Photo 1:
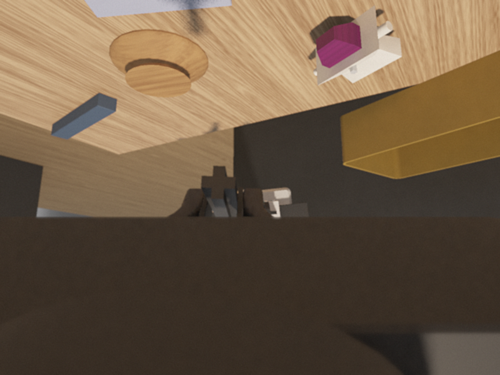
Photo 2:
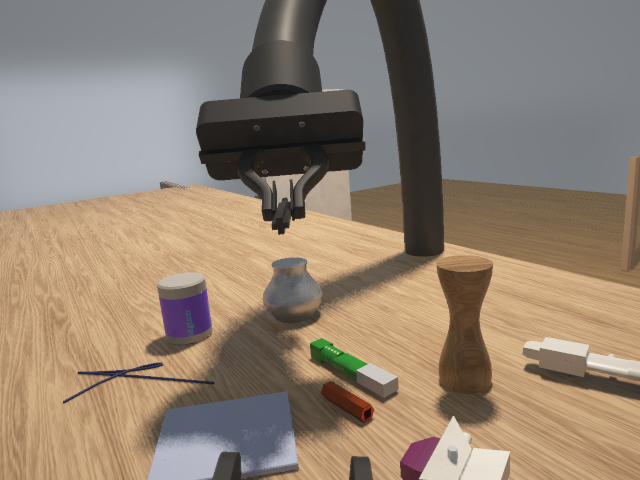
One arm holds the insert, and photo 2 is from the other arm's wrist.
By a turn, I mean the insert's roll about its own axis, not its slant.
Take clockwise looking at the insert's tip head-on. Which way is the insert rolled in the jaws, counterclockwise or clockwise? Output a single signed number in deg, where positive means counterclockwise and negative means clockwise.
2.5

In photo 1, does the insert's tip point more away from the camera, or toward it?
away

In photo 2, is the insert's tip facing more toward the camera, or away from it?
toward

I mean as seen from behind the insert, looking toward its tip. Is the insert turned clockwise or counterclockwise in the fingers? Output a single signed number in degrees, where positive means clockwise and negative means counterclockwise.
2.5
